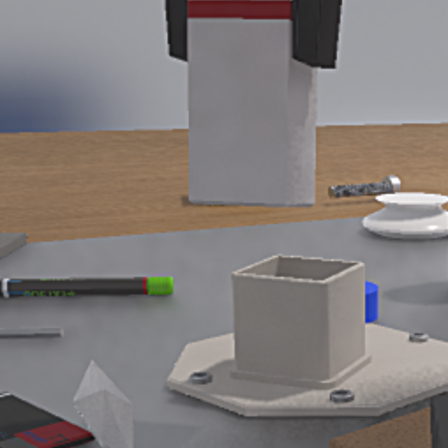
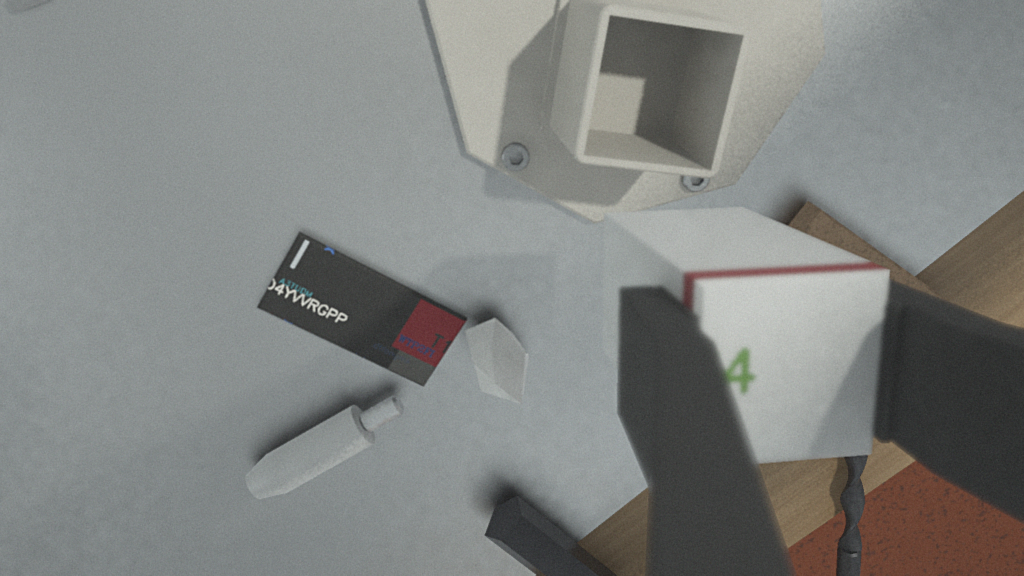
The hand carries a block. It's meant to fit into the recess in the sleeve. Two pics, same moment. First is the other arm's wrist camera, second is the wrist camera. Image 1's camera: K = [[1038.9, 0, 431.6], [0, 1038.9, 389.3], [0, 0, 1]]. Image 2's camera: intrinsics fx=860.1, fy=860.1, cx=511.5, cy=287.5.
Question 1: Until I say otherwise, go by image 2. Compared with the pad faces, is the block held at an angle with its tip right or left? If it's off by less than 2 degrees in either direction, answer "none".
none
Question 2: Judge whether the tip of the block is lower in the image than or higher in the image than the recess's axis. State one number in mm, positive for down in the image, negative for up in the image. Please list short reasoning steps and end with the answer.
Tip at [670, 277], recess at [662, 96]
Gap along the axis ≈ 22.3 mm
Pushed straight in, it lands at [638, 237]
Its miss has a component of 140.7 px down in the image
Scale that way ≈ 4.88 px/mm
Offset = 140.7 / 4.88 = 28.8 mm
Answer: 28.8
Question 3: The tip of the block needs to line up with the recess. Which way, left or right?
right
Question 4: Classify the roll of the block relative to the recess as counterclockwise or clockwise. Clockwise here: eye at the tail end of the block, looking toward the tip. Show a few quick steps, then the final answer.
Across its tip, its midline runs from [668, 339] to [672, 214]
Matched to the recess, that would run from [659, 339] to [682, 214]
So it's rolled about 9° counterclockwise
Answer: counterclockwise
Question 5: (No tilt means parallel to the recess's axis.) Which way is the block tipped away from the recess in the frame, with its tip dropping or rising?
dropping
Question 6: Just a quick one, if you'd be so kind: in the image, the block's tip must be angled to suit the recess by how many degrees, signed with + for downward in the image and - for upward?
-8°
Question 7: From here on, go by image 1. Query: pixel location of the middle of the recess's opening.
[299, 267]
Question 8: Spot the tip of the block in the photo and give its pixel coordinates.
[253, 205]
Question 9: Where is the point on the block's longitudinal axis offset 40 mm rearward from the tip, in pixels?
[255, 45]
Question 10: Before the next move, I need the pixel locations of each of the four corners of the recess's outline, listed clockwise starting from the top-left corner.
[236, 272], [279, 255], [359, 263], [322, 280]
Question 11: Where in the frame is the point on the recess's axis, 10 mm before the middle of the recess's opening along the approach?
[298, 233]
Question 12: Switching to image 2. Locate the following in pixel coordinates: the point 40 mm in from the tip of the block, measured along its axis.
[759, 348]
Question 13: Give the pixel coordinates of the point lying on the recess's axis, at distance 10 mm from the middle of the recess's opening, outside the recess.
[678, 106]
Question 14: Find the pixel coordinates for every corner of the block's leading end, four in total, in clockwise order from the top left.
[607, 216], [735, 211], [729, 335], [606, 343]
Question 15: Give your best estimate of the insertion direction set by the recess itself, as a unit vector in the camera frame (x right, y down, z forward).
[-0.13, -0.39, 0.91]
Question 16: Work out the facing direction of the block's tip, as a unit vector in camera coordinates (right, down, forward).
[-0.13, -0.26, 0.96]
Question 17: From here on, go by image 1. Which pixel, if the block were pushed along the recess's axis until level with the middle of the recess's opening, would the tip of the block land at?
[257, 288]
